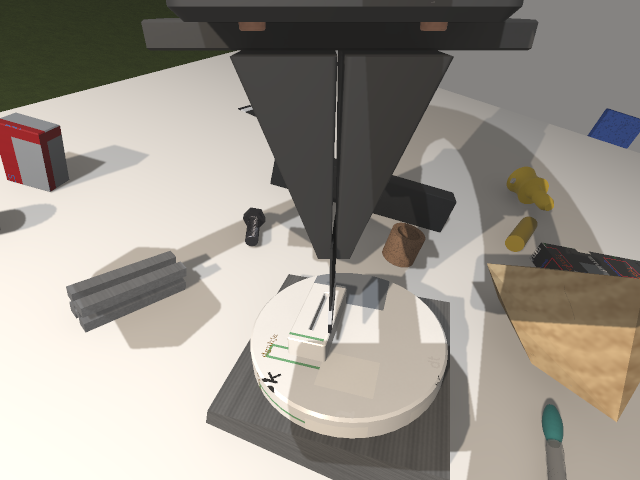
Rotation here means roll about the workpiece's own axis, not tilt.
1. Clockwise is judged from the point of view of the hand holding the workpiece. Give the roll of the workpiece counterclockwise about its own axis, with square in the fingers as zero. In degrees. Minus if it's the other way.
-6
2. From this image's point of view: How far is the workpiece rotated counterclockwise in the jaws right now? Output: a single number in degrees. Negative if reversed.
-6
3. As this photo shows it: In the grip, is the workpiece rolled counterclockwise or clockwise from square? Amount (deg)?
Clockwise, 6 degrees
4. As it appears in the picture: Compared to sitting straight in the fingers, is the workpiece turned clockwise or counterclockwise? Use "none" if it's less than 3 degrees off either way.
Clockwise
